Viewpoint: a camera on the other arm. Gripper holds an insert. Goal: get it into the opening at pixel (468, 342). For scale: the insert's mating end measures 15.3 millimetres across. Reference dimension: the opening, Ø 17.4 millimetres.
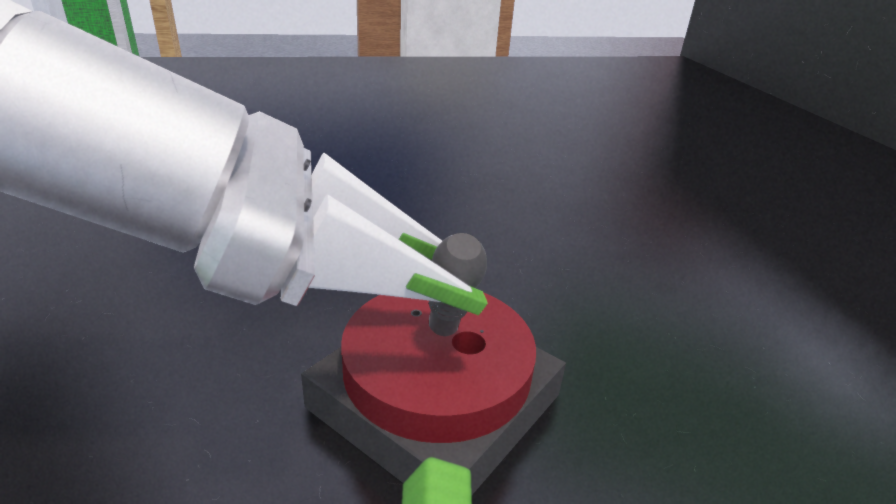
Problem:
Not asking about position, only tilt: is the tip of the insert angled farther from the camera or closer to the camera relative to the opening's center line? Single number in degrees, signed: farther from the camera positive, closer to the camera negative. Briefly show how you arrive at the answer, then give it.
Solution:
If it were straight, the insert would be seen about 50° from end-on
It's seen about 33° from end-on
Its back end leans 50 - 33 = 17° closer to the camera, so its tip points farther from the camera
Answer: 17

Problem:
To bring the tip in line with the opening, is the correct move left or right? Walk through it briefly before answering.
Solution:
Tip at (443, 323), opening at (468, 342)
Gap along the axis ≈ 12.0 mm
Pushed straight in, it lands at (442, 342)
Its miss has a component of 26.4 px left
Scale that way ≈ 1.97 px/mm
Offset = 26.4 / 1.97 = 13.4 mm
Answer: right

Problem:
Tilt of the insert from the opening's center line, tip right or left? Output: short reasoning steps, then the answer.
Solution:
Tip at (443, 323)
50 mm back along its center line: (460, 261)
If it were straight, that would be at (449, 237)
The difference has a component of 12.7 px right
At about 2.28 px/mm, that's 12.7 / 2.28 = 5.6 mm
Its back end leans asin(5.6 / 50) = 6° that way, so its tip points left
Answer: left

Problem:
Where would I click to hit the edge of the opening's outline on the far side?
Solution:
(469, 331)

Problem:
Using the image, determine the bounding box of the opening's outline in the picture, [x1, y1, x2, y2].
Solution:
[451, 331, 485, 354]

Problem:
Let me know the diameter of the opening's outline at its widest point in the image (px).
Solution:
34 px

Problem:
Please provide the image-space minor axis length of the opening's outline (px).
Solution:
23 px

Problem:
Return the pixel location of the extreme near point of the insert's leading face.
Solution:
(441, 336)

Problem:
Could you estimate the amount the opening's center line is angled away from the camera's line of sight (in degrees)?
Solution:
49°

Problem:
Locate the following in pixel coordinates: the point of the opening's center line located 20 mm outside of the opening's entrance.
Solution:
(471, 311)
